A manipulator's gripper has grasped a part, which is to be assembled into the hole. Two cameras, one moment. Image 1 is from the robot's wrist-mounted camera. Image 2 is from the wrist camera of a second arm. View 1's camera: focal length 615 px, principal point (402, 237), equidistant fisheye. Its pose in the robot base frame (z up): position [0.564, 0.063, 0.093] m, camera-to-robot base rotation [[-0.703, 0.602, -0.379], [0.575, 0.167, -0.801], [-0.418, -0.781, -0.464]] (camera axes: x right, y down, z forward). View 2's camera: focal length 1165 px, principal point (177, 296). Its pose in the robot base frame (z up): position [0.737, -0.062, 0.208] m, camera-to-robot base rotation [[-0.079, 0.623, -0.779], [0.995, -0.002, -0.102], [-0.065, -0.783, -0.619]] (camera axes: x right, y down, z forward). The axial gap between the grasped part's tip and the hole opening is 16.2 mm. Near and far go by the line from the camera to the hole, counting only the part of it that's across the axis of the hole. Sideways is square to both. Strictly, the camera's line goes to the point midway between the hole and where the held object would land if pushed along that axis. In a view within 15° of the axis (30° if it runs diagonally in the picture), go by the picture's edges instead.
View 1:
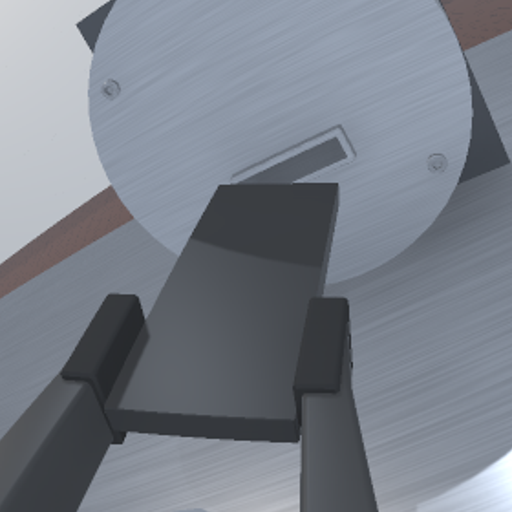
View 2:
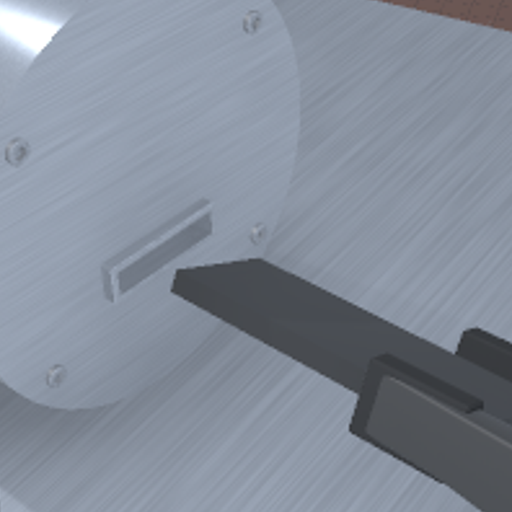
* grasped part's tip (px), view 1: (278, 192)
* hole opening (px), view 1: (290, 170)
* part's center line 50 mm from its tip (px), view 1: (235, 313)
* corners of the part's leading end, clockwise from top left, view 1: (219, 184), (338, 182), (339, 201), (222, 202)
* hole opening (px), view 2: (166, 252)
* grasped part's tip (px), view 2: (216, 273)
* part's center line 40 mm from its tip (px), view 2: (354, 345)
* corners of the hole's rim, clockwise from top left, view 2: (117, 272), (210, 210), (212, 233), (120, 296)
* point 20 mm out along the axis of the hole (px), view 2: (228, 283)
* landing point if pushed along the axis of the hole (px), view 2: (166, 248)
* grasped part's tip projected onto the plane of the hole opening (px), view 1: (288, 166)
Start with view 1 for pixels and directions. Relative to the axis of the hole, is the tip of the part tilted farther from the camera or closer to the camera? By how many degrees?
0 deg
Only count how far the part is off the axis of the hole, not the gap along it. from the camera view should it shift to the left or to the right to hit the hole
to the right
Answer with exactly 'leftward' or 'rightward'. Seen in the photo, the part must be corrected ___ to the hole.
rightward
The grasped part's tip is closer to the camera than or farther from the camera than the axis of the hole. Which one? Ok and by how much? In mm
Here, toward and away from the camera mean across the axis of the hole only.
closer, 0.8 mm
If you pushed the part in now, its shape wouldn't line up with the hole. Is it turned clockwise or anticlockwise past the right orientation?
It's turned clockwise past it.
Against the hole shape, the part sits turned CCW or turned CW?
CW
